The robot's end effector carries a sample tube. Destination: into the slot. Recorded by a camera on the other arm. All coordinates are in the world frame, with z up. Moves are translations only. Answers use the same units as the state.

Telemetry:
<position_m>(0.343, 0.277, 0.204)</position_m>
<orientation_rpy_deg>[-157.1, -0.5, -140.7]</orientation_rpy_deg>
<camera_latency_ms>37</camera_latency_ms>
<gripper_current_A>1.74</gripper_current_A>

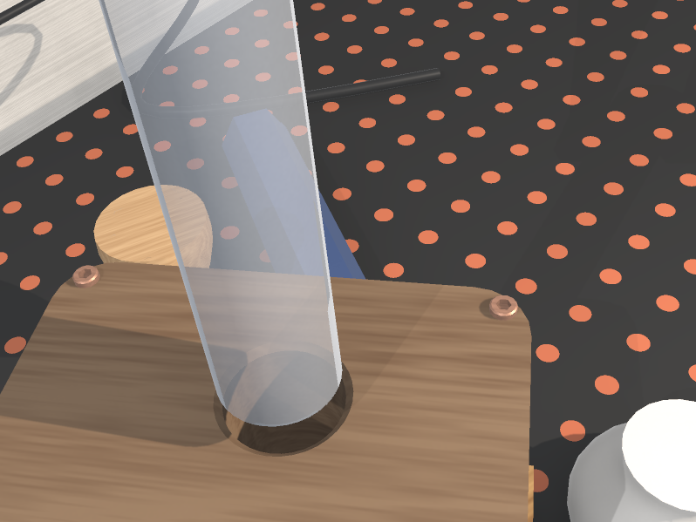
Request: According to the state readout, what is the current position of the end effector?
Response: (0.343, 0.277, 0.204)
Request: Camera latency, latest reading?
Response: 37 ms
